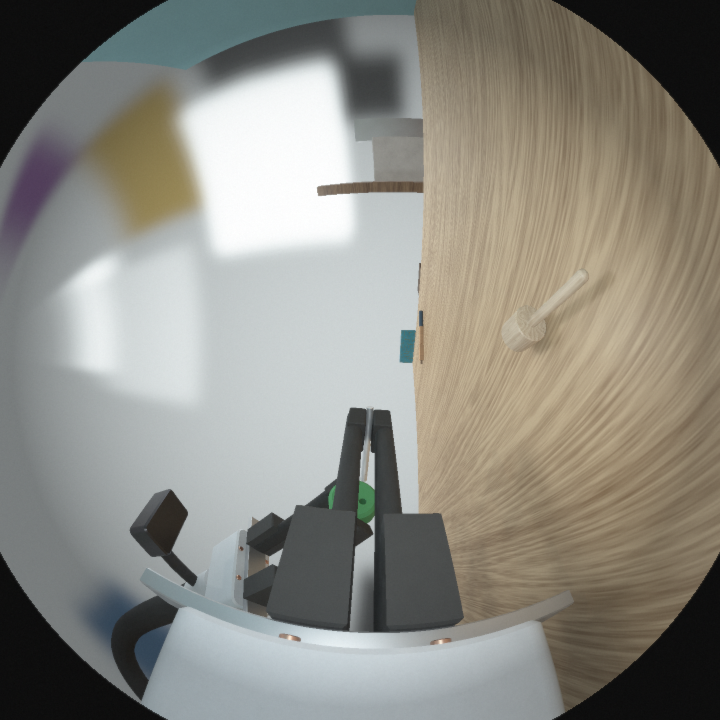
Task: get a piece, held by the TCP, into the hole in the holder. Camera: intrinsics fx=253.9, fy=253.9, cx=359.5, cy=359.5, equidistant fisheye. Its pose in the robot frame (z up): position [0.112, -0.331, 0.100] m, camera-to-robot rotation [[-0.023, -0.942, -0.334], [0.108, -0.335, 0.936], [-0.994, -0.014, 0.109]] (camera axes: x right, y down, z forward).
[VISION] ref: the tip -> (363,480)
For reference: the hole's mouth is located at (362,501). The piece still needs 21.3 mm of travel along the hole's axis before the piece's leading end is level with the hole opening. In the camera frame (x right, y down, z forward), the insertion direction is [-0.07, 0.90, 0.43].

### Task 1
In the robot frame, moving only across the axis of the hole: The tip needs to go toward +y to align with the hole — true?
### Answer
no
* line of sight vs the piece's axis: 51.5 degrees
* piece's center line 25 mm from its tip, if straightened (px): (366,455)
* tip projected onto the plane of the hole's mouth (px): (361,497)
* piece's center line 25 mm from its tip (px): (366,448)
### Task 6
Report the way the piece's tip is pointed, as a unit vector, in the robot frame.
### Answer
[-0.99, -0.15, 0.07]
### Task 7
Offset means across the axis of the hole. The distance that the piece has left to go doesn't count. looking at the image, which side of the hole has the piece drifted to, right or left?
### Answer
left
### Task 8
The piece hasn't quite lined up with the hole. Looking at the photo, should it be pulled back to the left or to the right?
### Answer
It should be pulled back to the right.
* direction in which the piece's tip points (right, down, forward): [-0.06, 0.98, 0.20]
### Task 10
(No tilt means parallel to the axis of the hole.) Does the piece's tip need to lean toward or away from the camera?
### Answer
It needs to lean away from the camera.
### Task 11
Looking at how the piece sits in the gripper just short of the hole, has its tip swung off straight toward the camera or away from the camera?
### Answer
Its tip has swung 13.8° toward the camera.
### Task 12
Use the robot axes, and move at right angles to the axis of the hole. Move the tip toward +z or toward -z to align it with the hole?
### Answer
-z
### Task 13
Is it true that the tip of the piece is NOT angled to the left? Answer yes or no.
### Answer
yes
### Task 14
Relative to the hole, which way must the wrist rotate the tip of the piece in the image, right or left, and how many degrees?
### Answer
Left, 1.8 degrees
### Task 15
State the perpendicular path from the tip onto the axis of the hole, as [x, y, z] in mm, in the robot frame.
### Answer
[-0.5, -3.4, -1.5]
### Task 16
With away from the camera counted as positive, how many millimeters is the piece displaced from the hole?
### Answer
3.4 mm
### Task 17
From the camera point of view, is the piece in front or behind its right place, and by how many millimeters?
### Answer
Behind, 3.4 mm
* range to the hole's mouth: 18.9 cm
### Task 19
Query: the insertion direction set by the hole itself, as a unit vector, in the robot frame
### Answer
[-0.99, 0.09, 0.10]
